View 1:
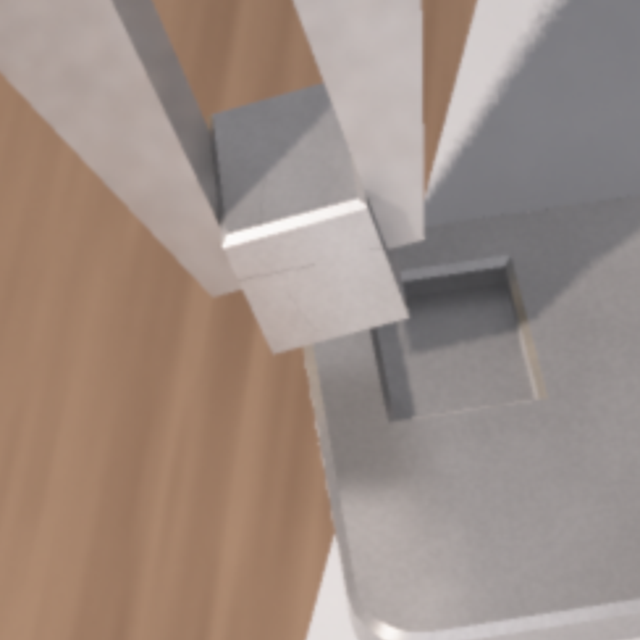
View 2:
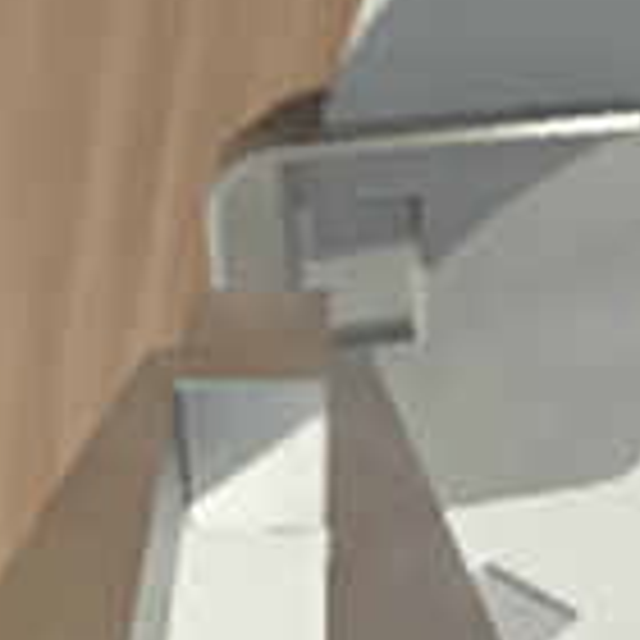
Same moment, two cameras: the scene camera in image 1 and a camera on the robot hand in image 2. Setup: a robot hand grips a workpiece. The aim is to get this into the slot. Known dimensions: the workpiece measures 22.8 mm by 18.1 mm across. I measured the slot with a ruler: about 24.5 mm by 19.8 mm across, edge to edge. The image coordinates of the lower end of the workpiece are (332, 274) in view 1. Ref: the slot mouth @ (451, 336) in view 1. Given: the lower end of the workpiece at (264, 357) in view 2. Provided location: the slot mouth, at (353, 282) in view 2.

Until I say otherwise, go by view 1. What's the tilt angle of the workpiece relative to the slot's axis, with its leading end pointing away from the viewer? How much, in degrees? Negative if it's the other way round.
1
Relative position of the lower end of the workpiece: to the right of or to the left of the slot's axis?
Left
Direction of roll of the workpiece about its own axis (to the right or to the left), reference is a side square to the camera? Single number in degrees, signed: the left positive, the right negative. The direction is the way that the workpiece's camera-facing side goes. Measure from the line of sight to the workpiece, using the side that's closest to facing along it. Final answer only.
10
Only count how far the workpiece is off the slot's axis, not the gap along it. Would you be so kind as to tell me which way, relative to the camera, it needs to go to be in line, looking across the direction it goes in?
Away from the camera
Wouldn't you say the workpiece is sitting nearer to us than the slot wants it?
Yes
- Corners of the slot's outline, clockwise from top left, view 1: (367, 281), (505, 261), (539, 393), (394, 415)
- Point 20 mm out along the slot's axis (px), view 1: (448, 235)
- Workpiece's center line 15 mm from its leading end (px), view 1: (300, 197)
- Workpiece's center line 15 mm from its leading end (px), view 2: (258, 423)
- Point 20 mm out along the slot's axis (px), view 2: (383, 357)
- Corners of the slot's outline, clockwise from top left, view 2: (282, 216), (419, 201), (418, 343), (290, 360)
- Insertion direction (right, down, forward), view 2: [-0.20, -0.57, 0.80]
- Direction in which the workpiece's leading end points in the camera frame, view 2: [0.00, -0.58, 0.82]
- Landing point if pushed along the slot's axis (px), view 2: (248, 296)
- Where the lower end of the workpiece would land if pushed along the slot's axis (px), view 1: (340, 353)
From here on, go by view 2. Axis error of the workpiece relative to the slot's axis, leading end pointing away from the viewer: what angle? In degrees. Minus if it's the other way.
3
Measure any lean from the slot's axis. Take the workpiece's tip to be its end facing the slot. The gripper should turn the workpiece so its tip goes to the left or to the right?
So the tip goes to the left.
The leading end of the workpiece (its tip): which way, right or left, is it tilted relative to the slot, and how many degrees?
Right, 11°
